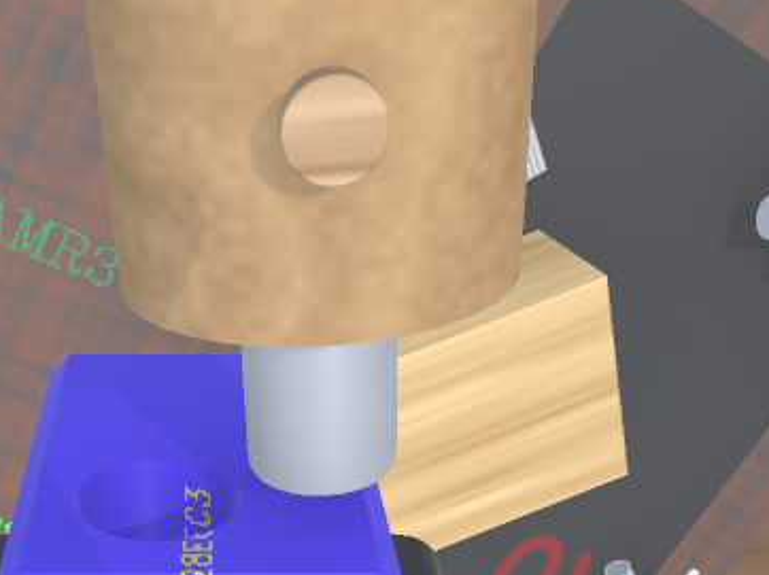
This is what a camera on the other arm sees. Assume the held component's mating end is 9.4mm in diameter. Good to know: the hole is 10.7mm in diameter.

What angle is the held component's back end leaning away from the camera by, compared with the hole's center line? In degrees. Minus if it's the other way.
0
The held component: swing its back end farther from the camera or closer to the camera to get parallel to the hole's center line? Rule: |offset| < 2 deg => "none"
none
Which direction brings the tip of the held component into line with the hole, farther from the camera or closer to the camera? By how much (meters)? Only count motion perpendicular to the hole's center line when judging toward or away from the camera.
0.0006 m closer
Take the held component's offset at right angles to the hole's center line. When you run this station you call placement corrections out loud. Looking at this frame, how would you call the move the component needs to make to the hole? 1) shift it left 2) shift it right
1
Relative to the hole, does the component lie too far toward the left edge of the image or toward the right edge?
It lies too far toward the right edge.
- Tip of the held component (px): (322, 460)
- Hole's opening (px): (157, 497)
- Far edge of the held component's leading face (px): (318, 429)
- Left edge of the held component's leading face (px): (252, 464)
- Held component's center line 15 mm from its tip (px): (315, 231)
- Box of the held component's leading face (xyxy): [253, 429, 392, 495]
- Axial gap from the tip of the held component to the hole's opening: 0.0027 m
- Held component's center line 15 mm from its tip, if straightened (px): (336, 230)
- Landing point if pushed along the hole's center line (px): (319, 496)
